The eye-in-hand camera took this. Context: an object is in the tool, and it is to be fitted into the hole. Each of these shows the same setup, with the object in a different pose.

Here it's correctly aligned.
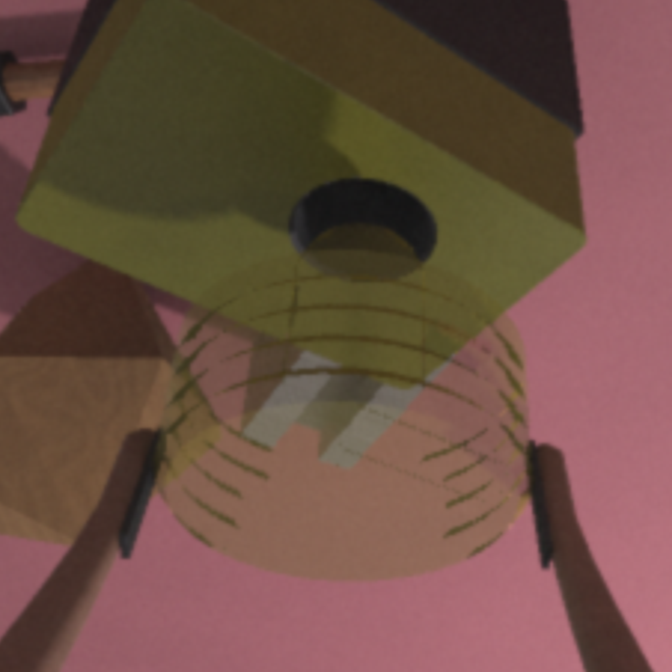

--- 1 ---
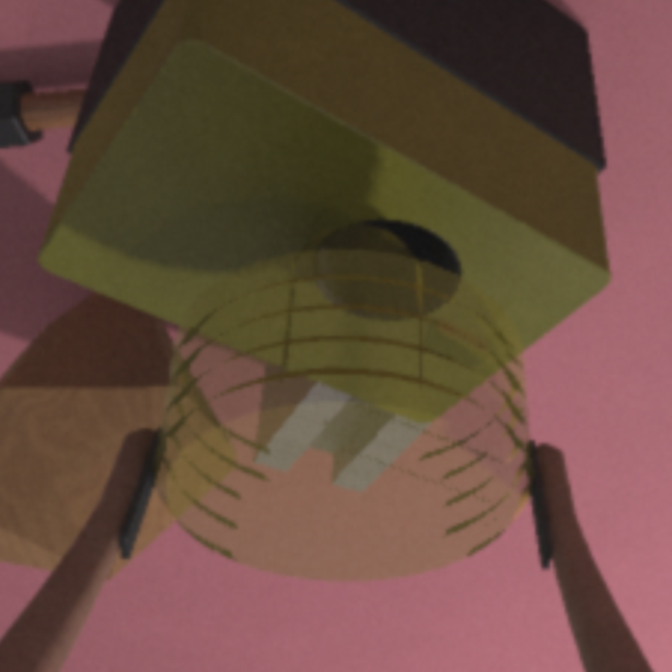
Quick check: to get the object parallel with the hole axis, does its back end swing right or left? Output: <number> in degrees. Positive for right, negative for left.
-1
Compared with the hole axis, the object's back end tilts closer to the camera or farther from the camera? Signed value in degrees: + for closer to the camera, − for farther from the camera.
0
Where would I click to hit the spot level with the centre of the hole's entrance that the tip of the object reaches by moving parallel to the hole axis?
[357, 259]
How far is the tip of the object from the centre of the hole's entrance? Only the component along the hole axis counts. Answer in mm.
0.3 mm
